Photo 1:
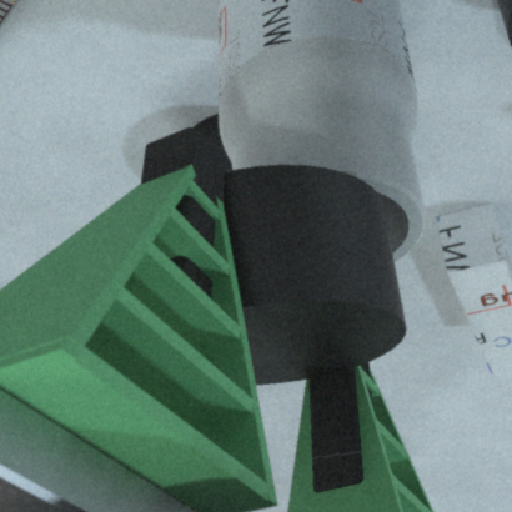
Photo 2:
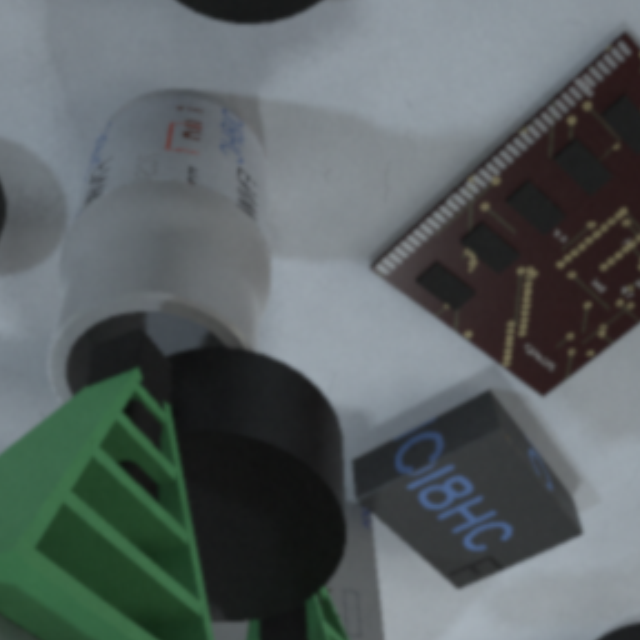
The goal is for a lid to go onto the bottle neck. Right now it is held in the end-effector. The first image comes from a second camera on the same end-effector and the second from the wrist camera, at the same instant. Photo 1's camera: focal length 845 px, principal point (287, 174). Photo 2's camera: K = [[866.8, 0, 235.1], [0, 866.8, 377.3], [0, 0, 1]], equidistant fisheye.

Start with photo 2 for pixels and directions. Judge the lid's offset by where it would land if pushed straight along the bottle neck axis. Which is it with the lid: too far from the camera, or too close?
Too far from the camera, 9 mm.
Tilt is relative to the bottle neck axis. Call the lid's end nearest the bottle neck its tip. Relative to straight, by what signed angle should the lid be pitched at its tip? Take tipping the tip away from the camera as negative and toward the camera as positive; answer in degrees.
+8°
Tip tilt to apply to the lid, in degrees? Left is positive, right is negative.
+4°
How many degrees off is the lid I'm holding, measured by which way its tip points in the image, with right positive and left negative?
4°
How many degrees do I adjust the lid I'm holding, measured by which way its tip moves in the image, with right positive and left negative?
-4°
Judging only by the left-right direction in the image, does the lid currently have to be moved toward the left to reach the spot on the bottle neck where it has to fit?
Yes
